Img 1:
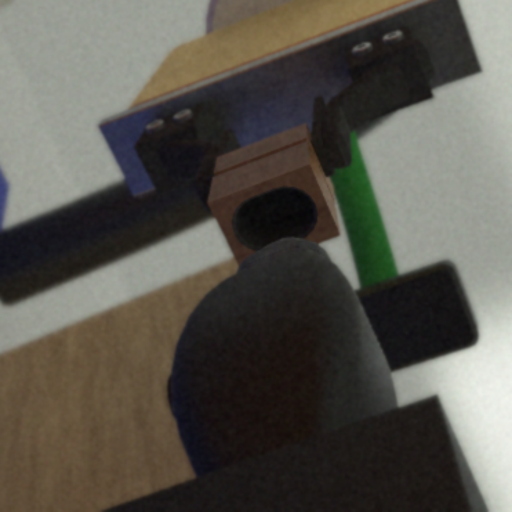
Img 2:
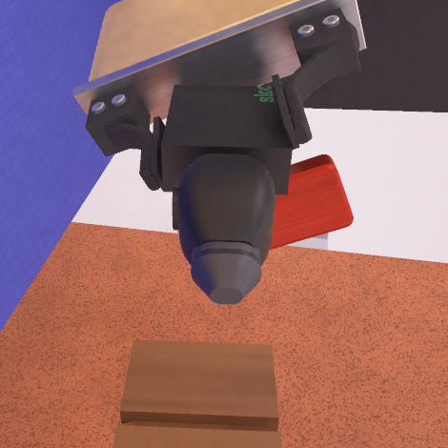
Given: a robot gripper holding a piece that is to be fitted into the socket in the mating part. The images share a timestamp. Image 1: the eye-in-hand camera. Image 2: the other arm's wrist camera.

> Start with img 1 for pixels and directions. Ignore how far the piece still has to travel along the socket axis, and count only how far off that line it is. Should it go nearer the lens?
No
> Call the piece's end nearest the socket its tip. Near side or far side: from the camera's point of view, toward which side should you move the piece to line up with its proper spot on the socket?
Far side
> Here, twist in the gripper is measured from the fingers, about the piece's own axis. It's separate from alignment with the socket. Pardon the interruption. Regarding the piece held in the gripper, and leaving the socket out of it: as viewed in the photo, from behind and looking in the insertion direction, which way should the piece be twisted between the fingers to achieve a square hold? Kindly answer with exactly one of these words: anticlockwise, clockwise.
clockwise
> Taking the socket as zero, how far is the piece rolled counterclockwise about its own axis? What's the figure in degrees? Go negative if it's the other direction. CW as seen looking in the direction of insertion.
1
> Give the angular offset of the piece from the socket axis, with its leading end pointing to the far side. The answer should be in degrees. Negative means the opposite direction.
-1
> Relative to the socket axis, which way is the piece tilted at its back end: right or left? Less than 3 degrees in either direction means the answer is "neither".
neither
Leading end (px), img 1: (283, 252)
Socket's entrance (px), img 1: (274, 219)
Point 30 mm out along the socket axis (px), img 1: (272, 313)
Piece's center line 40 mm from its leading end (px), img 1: (287, 454)
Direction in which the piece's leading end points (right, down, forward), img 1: [-0.02, -0.33, 0.94]
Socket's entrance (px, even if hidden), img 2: (202, 377)
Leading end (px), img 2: (226, 296)
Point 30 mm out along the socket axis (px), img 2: (207, 253)
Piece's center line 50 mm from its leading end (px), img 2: (225, 165)
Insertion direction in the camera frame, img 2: [-0.06, 0.50, -0.87]
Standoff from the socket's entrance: 23 mm
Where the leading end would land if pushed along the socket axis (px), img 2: (226, 399)
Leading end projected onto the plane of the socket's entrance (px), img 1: (283, 189)
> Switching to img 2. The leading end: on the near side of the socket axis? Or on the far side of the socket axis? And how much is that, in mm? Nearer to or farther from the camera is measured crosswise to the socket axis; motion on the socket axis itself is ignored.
Far side, 5 mm
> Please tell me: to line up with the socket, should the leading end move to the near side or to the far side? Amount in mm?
Near side, 5 mm
